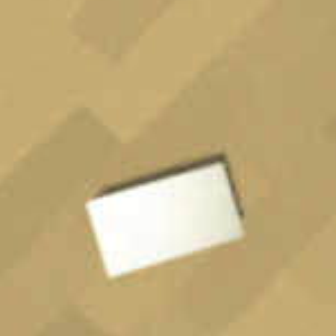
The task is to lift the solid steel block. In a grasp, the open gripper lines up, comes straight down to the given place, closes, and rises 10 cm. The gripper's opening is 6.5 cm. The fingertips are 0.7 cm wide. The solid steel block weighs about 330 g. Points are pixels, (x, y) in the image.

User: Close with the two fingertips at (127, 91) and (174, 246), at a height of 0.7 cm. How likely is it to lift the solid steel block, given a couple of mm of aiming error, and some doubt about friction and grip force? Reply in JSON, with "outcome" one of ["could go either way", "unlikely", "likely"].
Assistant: {"outcome": "could go either way"}
